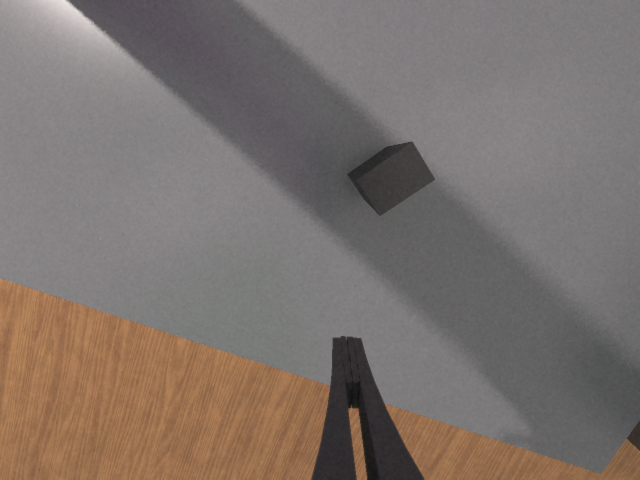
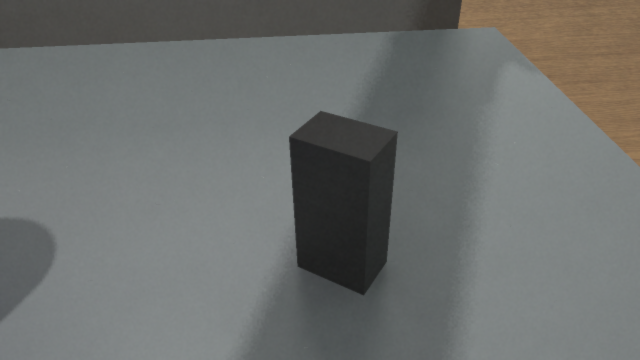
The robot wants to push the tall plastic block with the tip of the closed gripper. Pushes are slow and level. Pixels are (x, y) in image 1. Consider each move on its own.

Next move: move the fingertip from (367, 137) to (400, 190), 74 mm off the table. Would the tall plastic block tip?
Yes.

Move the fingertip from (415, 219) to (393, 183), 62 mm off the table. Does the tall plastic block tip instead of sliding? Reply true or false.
true
